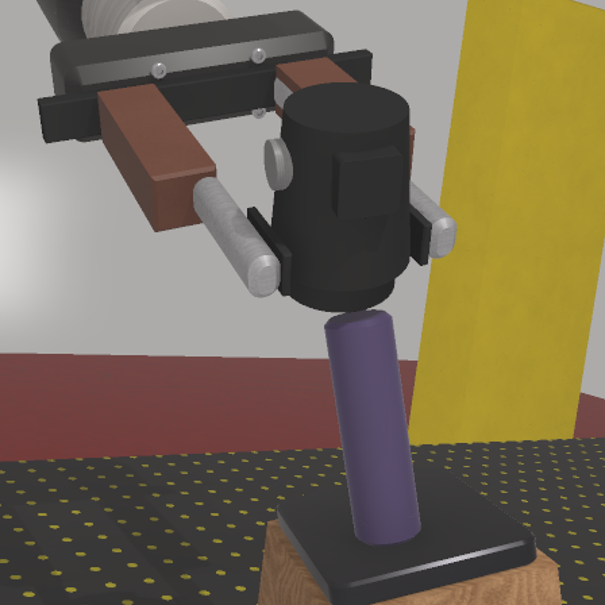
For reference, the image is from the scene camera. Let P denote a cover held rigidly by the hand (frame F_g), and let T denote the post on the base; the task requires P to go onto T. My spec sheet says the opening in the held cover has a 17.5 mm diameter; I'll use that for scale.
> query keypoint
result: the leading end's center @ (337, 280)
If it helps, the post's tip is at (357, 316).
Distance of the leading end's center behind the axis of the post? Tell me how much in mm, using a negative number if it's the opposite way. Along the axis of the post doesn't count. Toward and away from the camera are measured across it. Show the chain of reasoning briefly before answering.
Leading end at (337, 280), post at (357, 316)
Gap along the axis ≈ 8.5 mm
Pushed straight on, it lands at (342, 313)
Its miss has a component of 5.3 px away from the viewer
Scale that way ≈ 0.73 px/mm
Offset = 5.3 / 0.73 = 7.3 mm
Answer: 7.3

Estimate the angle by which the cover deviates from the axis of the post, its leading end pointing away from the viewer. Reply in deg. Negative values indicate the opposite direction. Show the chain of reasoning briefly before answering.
If it were straight, the cover would be seen about 81° from end-on
It's seen about 57° from end-on
Its rear end leans 81 - 57 = 24° toward the viewer, so its leading end points away from the viewer
Answer: 24

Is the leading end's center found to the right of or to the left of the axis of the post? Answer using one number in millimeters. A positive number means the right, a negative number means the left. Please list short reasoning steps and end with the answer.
Leading end at (337, 280), post at (357, 316)
Gap along the axis ≈ 8.5 mm
Pushed straight on, it lands at (342, 313)
Its miss has a component of 14.3 px to the left
Scale that way ≈ 3.95 px/mm
Offset = 14.3 / 3.95 = 3.6 mm
Answer: -3.6
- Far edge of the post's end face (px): (356, 310)
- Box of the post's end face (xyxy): [328, 309, 386, 323]
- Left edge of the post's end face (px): (328, 320)
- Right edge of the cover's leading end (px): (394, 280)
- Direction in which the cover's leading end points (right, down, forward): [0.01, 0.81, 0.58]
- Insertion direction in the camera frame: [0.16, 0.97, 0.17]
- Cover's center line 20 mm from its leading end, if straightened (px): (326, 203)
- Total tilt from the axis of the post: 27°
